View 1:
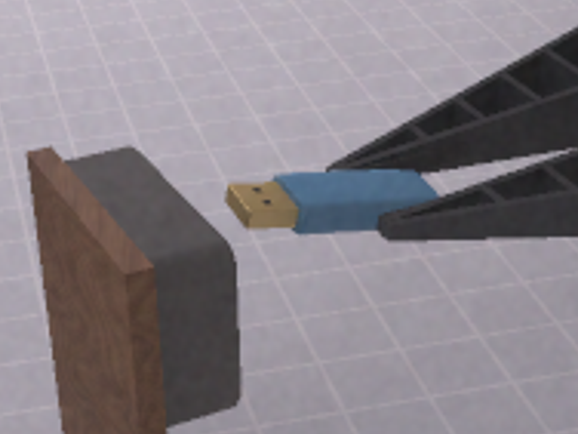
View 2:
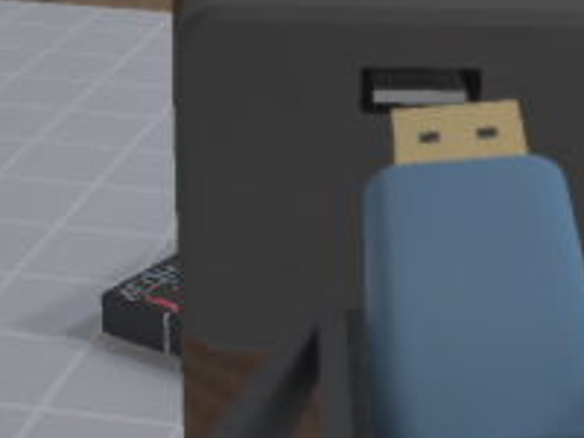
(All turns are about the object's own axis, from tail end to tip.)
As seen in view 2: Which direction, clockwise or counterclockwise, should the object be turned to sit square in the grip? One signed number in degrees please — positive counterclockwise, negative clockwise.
-2

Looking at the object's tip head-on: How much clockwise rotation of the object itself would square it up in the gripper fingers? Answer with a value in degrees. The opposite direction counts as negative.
-2

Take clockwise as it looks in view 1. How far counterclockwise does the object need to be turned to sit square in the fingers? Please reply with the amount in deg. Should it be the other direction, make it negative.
2

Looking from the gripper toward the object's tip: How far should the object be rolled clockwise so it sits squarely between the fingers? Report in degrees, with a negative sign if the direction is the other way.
2
